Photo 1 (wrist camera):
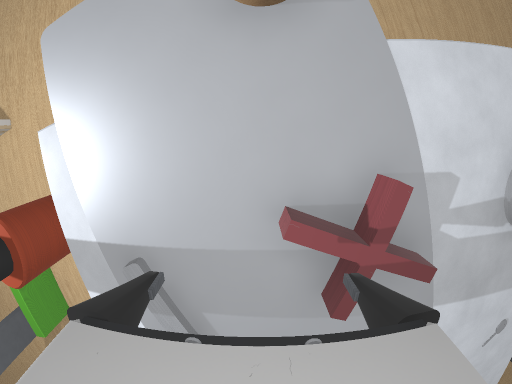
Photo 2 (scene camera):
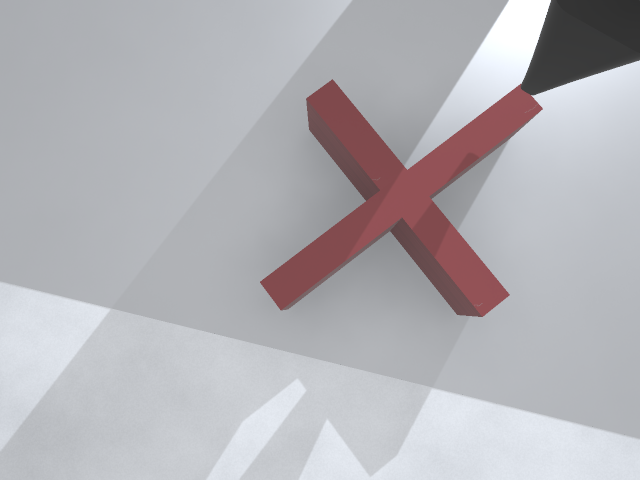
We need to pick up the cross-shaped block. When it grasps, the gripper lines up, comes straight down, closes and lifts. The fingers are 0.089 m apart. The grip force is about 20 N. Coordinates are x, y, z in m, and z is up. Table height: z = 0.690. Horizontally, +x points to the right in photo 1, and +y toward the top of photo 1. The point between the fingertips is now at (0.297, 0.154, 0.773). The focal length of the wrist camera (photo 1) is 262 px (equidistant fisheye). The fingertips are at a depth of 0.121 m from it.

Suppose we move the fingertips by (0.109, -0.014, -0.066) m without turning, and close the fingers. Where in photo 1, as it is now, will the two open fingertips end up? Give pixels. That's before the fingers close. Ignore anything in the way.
(339, 247) and (431, 241)

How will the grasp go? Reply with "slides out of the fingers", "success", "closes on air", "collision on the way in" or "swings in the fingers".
collision on the way in

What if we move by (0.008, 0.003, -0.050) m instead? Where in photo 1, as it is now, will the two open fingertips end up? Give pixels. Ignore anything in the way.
(198, 235) and (331, 236)

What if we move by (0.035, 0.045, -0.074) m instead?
(240, 167) and (360, 170)

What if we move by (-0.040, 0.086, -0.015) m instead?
(95, 107) and (262, 96)

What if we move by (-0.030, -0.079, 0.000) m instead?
(142, 369) and (276, 380)
